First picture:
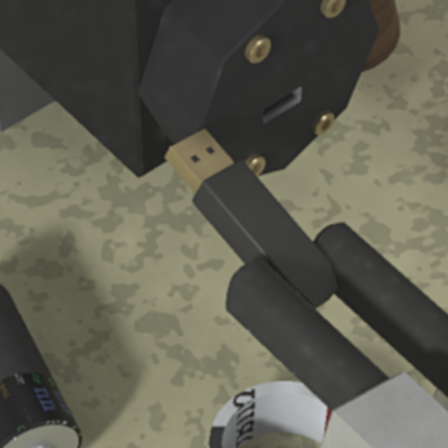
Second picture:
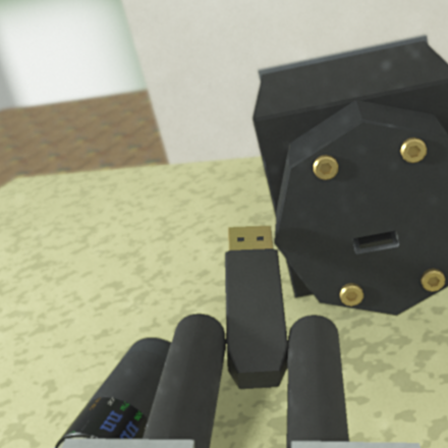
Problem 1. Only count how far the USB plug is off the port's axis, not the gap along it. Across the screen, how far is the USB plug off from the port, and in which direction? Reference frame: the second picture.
35.6 mm to the left
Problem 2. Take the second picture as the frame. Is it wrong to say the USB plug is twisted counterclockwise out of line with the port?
Yes
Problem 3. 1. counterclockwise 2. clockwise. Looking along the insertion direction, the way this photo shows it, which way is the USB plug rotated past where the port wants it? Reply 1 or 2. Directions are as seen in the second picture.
2
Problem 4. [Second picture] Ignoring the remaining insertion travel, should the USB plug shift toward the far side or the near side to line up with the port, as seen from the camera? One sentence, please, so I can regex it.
It should shift toward the far side.
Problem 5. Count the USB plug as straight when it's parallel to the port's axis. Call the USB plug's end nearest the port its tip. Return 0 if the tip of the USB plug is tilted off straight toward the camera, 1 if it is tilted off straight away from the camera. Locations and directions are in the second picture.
0
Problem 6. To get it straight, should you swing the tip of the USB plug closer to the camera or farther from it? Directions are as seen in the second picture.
farther
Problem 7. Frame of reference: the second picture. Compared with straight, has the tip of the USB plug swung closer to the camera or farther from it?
closer
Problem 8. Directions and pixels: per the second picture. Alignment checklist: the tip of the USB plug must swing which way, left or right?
right
